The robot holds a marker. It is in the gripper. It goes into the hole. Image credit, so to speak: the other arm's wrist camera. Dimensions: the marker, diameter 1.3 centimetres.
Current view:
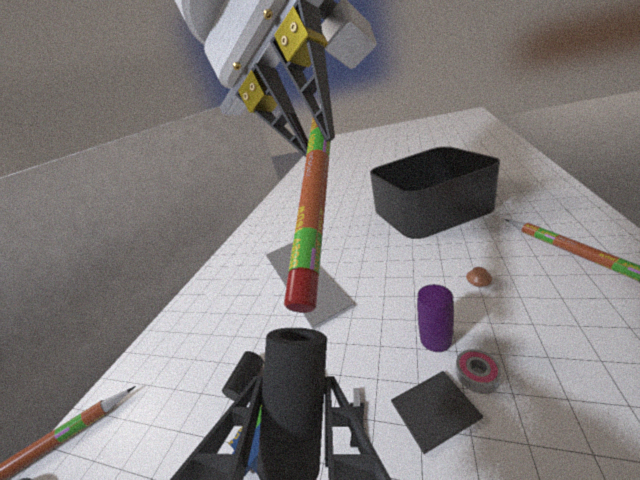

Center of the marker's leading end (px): x=299, y=308
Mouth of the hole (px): x=297, y=335
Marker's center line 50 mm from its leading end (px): x=311, y=209
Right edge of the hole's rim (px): x=314, y=336
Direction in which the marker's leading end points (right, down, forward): [-0.08, 0.84, -0.53]
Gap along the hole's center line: 9.2 mm
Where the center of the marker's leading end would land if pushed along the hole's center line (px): x=298, y=332

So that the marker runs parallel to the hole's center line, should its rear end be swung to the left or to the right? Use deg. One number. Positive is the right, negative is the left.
-3

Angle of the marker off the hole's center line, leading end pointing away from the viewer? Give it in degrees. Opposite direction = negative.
-30

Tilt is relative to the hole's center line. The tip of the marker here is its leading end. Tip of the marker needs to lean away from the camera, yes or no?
Yes

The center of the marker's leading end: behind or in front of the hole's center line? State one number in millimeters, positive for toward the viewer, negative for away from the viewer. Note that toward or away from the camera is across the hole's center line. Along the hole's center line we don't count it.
-4.2

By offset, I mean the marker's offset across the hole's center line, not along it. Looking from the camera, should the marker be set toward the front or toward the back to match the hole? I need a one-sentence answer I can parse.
It should be set toward the front.
